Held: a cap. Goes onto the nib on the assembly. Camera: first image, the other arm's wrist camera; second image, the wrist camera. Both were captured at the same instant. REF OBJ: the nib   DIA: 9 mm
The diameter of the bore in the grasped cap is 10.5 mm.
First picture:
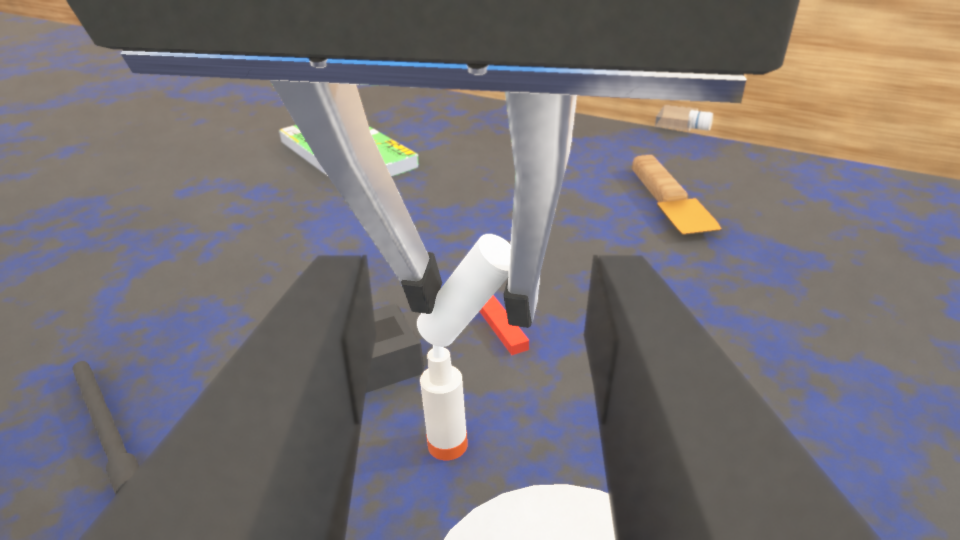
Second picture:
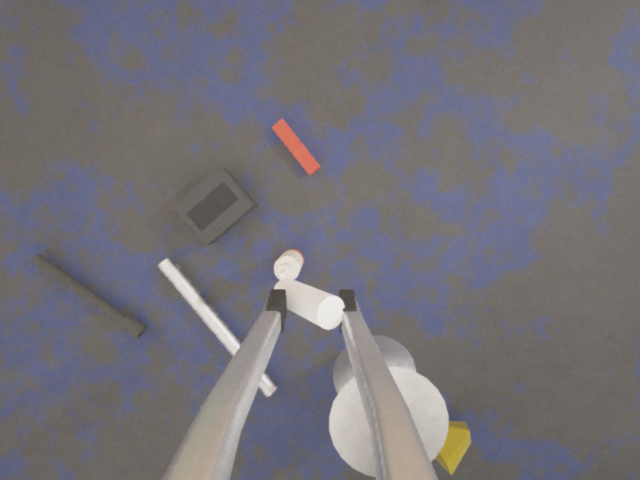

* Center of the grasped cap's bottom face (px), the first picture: x=435, y=329
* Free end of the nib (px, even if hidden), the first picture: x=436, y=338
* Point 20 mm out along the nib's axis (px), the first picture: x=432, y=293
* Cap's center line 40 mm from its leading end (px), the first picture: x=496, y=255
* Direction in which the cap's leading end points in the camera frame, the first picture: [-0.50, 0.62, 0.60]
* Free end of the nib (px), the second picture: x=282, y=275
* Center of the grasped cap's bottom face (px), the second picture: x=285, y=291
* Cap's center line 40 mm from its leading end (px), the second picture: x=329, y=311
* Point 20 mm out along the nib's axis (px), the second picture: x=277, y=283
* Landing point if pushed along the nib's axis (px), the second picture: x=287, y=287
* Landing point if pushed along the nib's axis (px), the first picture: x=437, y=351

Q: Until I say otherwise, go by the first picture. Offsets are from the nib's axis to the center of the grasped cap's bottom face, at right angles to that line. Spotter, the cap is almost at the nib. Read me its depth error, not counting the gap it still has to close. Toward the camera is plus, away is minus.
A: +7.2 mm

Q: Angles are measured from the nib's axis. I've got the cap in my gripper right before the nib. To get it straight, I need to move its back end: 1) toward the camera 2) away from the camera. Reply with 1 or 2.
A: 2

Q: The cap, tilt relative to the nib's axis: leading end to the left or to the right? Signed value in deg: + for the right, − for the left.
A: -31.2

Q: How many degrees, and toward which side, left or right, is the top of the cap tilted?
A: 31.2 degrees, right

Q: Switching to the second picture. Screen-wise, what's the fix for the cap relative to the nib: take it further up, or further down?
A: Take it further up on the screen.

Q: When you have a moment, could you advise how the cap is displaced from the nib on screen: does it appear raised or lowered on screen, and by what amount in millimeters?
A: Lowered, 6.7 mm

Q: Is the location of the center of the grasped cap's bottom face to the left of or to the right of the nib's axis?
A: Right

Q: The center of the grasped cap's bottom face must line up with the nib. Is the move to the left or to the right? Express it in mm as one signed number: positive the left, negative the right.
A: +2.5
